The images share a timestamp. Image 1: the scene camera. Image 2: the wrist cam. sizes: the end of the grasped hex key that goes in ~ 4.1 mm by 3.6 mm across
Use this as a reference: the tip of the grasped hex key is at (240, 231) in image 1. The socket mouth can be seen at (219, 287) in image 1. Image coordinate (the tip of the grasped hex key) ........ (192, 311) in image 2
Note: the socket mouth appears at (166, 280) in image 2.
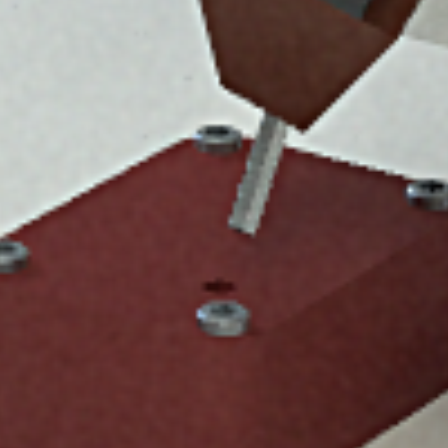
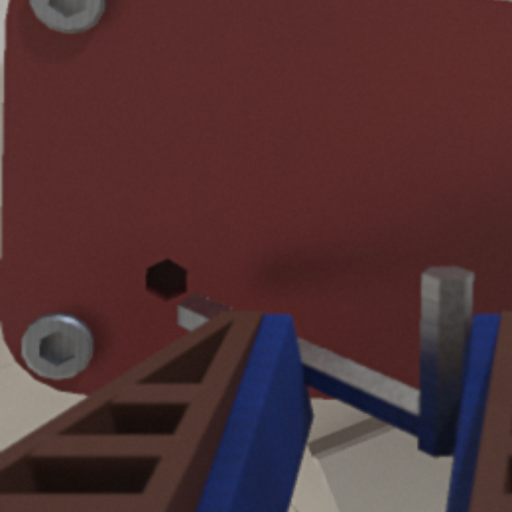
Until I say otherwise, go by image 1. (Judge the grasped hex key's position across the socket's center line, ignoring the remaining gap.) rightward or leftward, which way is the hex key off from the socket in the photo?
rightward
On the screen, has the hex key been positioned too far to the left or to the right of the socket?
It has been positioned too far to the right.
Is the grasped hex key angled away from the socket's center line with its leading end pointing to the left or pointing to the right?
Left
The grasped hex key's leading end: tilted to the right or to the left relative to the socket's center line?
Left
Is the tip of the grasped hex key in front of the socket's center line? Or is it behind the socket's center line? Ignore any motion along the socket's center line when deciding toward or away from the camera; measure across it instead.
Behind
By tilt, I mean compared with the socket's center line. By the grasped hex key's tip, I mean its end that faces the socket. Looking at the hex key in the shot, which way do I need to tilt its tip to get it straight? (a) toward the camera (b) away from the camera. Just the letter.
b
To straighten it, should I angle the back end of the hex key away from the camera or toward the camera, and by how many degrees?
Toward the camera, 25 degrees
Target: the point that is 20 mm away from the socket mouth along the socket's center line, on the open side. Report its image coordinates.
(220, 142)
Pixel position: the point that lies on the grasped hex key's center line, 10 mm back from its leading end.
(263, 158)
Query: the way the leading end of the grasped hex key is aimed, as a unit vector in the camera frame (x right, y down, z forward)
[-0.33, 0.92, -0.21]
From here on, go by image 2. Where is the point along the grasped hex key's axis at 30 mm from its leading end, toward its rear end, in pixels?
(386, 399)
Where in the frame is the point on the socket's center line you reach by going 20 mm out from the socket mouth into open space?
(169, 324)
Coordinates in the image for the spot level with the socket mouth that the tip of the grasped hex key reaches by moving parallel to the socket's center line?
(190, 296)
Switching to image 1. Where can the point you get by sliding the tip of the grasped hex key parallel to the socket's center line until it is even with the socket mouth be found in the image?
(239, 283)
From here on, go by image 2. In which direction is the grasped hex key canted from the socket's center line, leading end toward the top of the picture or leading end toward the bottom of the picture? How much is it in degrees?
Up, 6°
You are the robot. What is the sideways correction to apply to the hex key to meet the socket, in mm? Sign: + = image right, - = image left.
-2 mm
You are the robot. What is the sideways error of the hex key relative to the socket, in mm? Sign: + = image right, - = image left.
+2 mm
